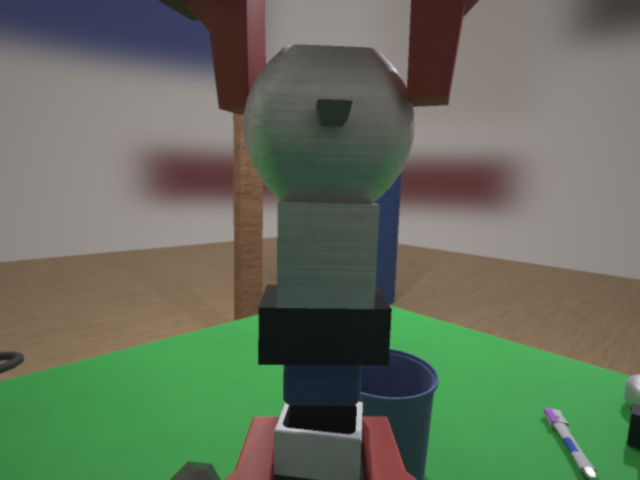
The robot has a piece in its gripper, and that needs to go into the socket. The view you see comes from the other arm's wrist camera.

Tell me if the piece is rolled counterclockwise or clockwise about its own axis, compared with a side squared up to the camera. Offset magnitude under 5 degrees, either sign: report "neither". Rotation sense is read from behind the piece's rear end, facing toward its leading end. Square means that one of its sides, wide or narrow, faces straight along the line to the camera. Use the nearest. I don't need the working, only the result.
neither
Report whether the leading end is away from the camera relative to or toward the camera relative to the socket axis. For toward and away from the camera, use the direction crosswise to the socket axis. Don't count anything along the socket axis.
Toward
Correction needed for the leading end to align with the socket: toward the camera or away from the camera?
Away
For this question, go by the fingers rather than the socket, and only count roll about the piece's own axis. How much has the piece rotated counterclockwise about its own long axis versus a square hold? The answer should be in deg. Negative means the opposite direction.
+21
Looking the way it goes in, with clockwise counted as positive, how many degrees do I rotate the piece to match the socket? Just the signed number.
+10
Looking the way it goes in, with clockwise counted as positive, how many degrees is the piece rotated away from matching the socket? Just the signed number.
-10
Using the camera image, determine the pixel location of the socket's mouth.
(321, 414)
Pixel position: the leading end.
(320, 390)
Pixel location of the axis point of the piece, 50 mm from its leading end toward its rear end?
(326, 207)
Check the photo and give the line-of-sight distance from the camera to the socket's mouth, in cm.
12.3 cm
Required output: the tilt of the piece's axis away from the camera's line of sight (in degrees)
60 degrees
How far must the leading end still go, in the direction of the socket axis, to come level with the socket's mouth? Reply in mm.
11.3 mm
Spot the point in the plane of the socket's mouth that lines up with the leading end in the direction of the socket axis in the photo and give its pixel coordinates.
(319, 428)
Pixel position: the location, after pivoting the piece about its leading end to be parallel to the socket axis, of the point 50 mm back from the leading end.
(326, 207)
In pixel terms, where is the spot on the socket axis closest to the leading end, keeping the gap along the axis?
(322, 378)
